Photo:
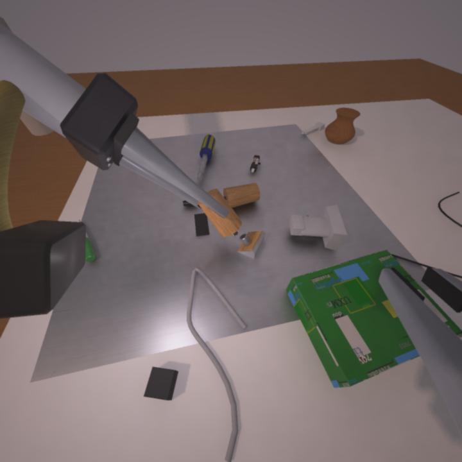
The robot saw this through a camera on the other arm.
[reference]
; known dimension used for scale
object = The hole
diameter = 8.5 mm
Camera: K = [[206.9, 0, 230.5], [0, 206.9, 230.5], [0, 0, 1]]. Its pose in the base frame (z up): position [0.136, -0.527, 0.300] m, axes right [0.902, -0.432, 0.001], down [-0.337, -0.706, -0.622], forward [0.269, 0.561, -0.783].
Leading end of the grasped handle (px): (235, 234)
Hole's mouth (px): (243, 236)
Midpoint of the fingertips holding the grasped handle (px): (219, 213)
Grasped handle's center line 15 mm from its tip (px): (229, 225)
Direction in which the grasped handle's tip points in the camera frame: [0.52, 0.71, 0.48]
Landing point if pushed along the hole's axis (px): (238, 238)

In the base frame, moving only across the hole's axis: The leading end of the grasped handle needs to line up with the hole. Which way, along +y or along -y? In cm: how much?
Hard to tell from this view: somewhere between 0.30 cm -y and 0.90 cm +y. I'd look again from closer, or from another side.

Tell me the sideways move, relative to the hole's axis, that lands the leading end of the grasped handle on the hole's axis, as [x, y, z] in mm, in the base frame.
[5.2, -1.2, 3.2]

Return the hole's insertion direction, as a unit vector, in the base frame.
[0.37, -0.48, -0.79]

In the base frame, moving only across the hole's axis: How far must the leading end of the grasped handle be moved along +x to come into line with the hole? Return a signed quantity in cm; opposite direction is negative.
0.52

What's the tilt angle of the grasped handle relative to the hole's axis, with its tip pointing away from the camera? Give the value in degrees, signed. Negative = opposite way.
2.1
